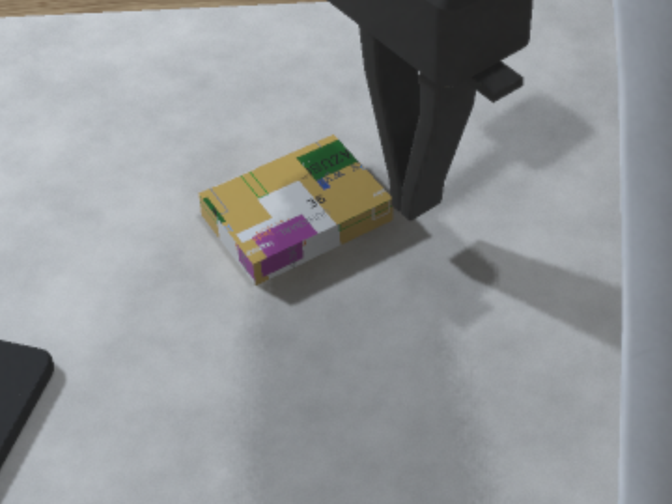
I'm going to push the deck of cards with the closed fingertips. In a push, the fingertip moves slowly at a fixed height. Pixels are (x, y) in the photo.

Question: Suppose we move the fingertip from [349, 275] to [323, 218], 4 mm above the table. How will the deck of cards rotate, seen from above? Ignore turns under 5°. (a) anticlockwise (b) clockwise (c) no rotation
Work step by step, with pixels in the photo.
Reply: In the photo, it goes mostly up.
The center of mass is at [296, 206]. Projected to the push's height, it's at [296, 212].
The push's line passes right of the center of mass.
Pushing up, right of the center of mass, turns it counterclockwise.
Answer: a
